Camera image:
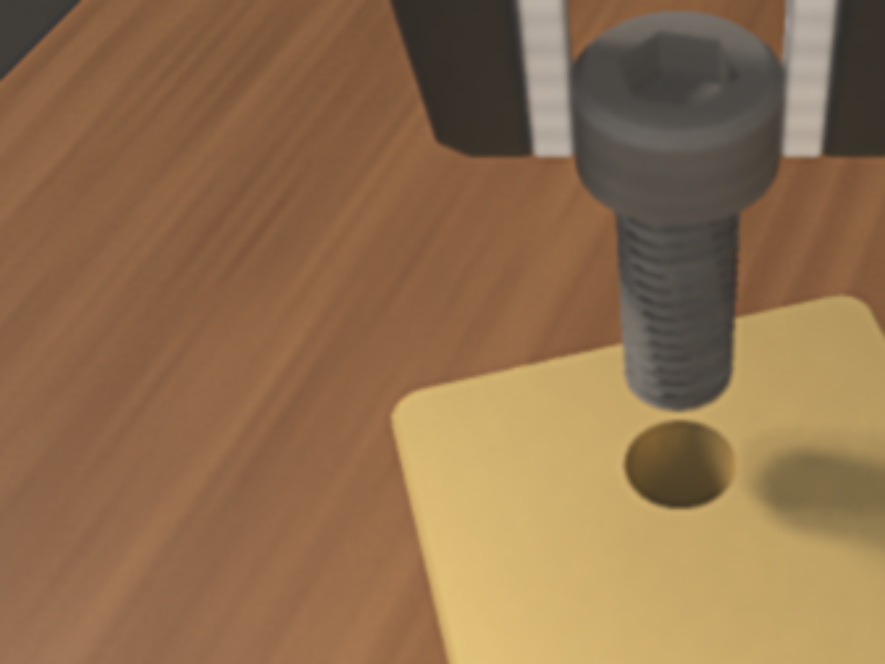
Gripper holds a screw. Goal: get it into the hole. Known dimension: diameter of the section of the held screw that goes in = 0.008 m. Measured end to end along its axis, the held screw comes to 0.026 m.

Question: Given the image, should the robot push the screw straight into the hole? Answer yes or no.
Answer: Yes. It's lined up and straight, so guide it straight in.
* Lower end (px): (678, 372)
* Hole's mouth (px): (680, 463)
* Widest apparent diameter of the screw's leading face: 107 px
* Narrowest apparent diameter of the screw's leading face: 80 px
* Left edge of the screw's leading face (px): (624, 372)
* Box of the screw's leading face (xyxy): [625, 332, 732, 413]
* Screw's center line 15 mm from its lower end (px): (677, 215)
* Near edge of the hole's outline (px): (680, 509)
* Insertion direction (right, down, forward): [0.00, 0.60, 0.80]
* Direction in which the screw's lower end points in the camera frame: [0.00, 0.60, 0.80]
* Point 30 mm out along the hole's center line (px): (680, 163)
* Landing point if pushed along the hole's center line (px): (678, 462)
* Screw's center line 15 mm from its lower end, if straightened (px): (678, 215)
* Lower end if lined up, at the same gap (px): (680, 373)
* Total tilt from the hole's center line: 0.2 degrees
